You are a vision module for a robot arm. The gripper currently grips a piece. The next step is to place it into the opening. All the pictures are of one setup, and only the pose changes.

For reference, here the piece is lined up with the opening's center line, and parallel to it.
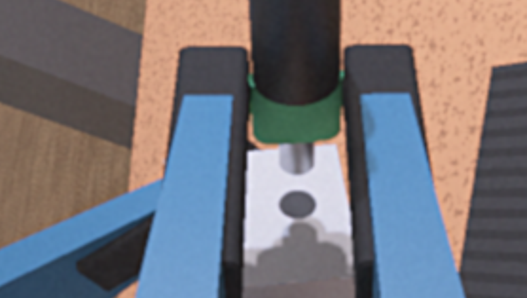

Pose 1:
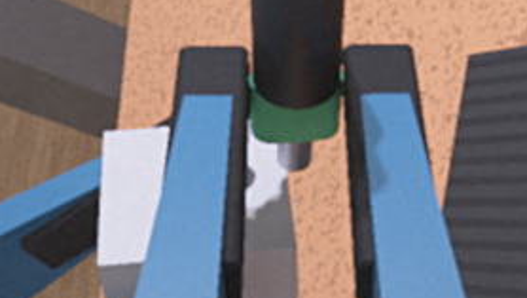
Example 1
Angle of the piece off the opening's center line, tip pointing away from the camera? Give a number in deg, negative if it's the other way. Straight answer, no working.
4

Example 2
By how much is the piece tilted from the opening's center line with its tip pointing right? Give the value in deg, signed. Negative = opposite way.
-1

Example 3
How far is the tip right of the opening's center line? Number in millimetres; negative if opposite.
9.8
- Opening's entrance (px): [236, 176]
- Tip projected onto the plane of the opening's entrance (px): [294, 175]
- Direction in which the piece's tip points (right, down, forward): [0.01, 0.75, 0.66]

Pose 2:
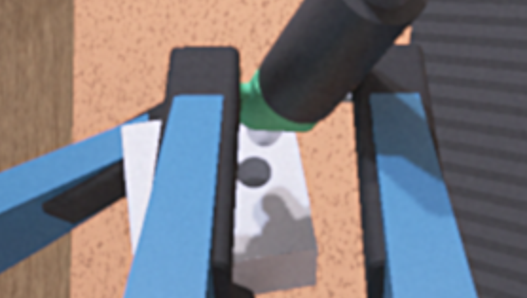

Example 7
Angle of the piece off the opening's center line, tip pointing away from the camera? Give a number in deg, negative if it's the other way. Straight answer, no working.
7

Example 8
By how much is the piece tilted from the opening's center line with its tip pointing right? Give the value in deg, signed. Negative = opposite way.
-18

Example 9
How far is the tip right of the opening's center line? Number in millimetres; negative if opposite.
1.6
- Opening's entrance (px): [254, 172]
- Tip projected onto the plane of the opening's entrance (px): [263, 166]
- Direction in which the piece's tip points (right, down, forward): [-0.30, 0.48, 0.82]

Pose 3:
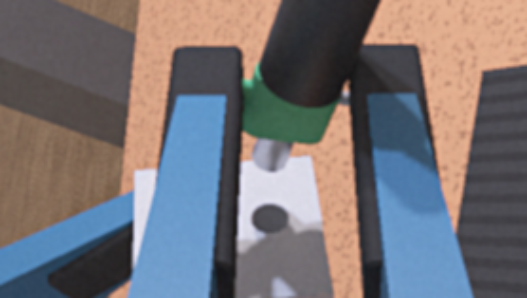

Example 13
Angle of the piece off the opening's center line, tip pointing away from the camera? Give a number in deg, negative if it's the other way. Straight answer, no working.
1

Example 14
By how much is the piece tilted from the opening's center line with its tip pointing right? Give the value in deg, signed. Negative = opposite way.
-17
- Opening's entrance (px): [270, 218]
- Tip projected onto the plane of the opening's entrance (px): [269, 198]
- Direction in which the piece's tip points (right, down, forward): [-0.26, 0.75, 0.60]

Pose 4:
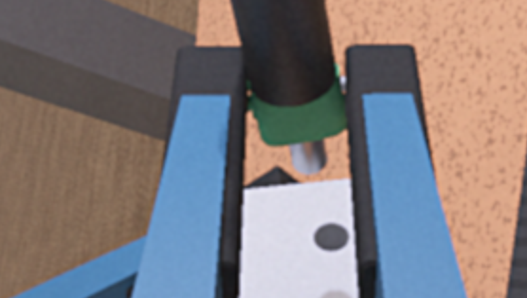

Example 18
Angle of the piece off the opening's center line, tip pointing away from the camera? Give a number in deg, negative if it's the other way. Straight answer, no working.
0

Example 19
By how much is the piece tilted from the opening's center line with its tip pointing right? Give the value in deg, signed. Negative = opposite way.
5

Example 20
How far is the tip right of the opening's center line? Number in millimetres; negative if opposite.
-2.6
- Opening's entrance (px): [331, 236]
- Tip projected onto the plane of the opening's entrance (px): [317, 247]
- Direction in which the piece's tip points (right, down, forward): [0.17, 0.77, 0.61]

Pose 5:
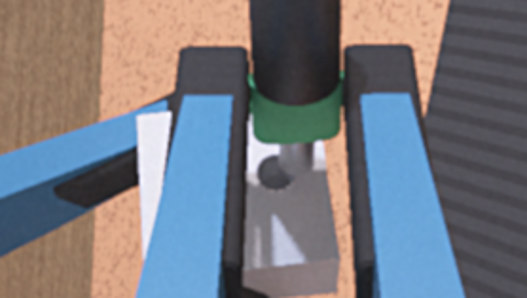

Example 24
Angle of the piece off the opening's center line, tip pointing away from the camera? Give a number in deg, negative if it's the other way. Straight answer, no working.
-18

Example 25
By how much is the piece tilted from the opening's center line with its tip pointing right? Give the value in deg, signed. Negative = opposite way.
1

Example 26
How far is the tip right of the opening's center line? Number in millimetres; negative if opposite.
3.5
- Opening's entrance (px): [275, 172]
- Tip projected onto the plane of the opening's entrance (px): [296, 170]
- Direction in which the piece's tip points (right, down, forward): [0.03, 0.79, 0.61]

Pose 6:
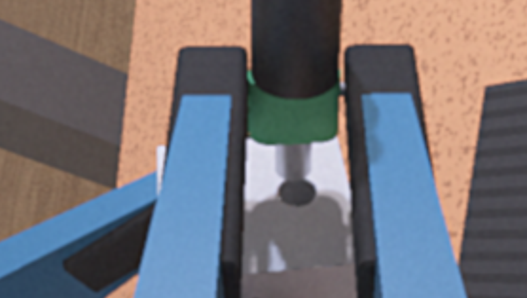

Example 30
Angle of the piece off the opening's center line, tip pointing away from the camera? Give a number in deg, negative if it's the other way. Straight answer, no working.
-4

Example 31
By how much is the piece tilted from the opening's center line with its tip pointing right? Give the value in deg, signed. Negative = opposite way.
-1

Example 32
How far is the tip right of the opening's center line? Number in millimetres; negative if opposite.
-0.7
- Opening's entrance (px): [297, 191]
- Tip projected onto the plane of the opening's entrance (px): [293, 183]
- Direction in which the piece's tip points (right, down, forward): [0.00, 0.85, 0.52]
